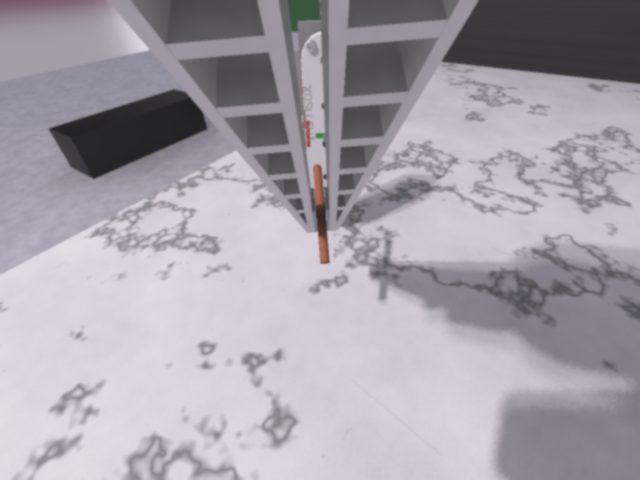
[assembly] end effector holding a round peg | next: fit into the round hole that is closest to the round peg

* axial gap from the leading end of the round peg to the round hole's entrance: 37.8 mm
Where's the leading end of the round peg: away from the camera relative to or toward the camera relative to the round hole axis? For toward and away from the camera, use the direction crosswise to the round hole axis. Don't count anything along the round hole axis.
toward
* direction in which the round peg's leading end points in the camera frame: [-0.07, -0.94, 0.33]
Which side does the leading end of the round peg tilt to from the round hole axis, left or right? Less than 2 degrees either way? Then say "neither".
left
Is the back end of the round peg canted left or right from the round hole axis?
right
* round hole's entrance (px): (326, 144)
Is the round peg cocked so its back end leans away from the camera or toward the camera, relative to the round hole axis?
away
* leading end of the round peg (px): (317, 164)
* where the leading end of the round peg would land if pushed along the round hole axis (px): (324, 133)
